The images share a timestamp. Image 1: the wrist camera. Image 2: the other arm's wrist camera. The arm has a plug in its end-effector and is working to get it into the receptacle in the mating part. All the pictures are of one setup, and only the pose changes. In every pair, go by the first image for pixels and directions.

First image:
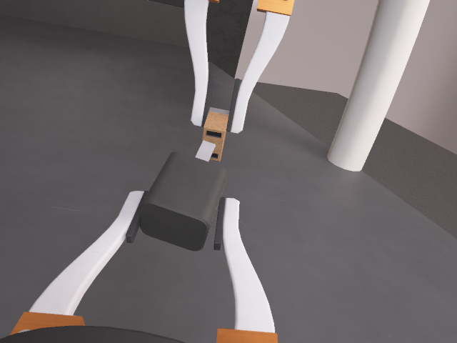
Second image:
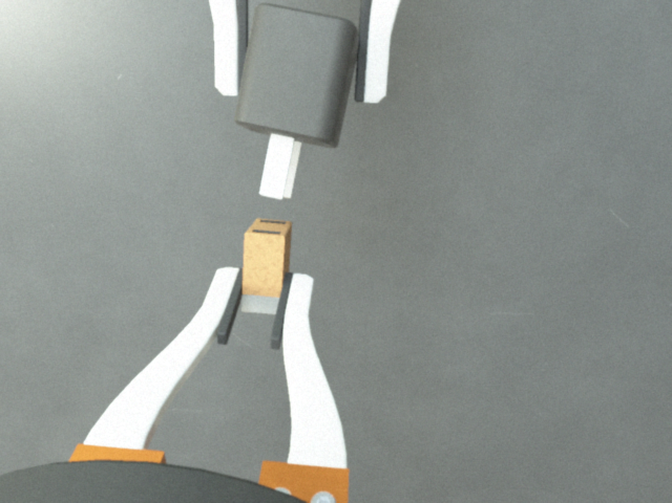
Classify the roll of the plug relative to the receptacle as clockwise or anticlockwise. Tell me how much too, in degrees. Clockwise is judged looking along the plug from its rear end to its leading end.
5° clockwise
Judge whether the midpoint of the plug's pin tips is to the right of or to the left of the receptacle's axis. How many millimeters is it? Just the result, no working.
1.5 mm left
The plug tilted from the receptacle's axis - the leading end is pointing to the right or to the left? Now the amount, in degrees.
6° right
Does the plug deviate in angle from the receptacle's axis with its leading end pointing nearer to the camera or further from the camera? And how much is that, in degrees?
9° nearer
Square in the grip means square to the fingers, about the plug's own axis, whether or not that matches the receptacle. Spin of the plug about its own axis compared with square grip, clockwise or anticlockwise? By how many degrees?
10° clockwise
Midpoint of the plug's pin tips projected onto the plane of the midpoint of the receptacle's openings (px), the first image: (209, 143)

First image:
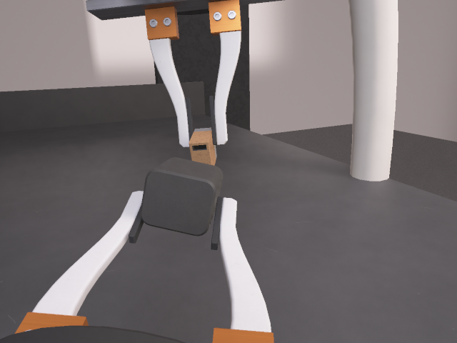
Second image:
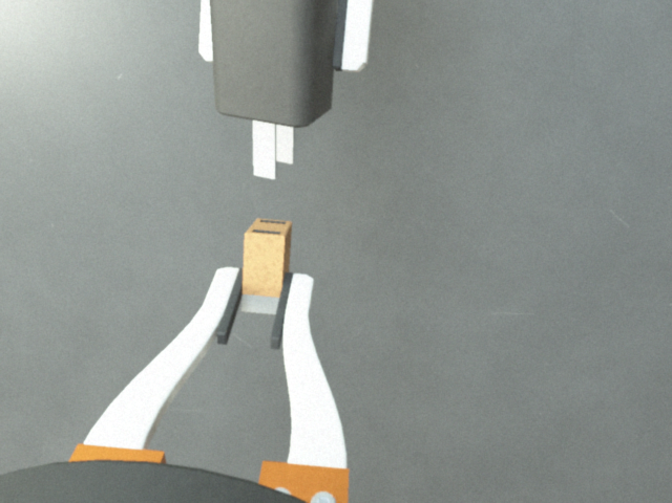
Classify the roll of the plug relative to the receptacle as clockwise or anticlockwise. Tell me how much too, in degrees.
16° clockwise
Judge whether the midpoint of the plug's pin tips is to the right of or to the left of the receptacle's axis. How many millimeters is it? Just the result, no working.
1.4 mm right
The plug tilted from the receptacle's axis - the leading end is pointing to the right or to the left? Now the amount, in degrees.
5° right
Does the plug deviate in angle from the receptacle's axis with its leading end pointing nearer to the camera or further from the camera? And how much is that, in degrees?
14° further
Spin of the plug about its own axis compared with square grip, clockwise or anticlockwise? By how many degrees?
7° clockwise
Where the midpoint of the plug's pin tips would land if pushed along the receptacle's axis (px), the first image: (201, 164)

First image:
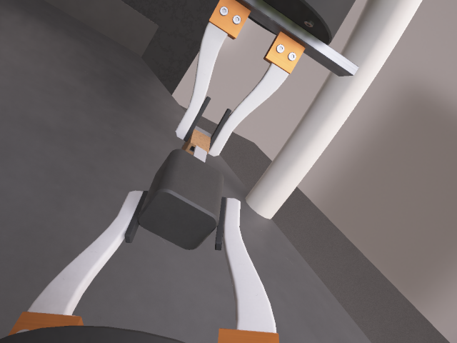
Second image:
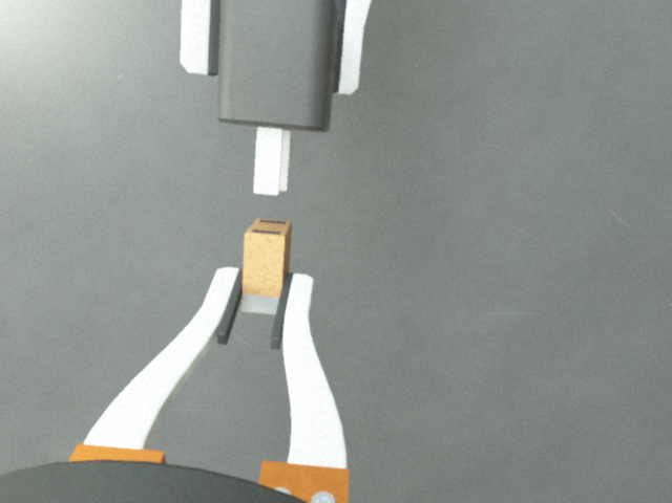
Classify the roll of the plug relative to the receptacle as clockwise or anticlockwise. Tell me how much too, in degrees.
3° clockwise
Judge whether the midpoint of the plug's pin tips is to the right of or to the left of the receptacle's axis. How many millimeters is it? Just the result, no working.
1.4 mm right
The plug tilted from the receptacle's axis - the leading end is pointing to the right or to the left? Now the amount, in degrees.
1° right
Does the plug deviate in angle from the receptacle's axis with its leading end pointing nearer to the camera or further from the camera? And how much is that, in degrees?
4° nearer
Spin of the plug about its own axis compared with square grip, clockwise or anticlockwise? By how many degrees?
31° clockwise
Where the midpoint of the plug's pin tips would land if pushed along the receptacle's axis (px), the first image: (196, 148)
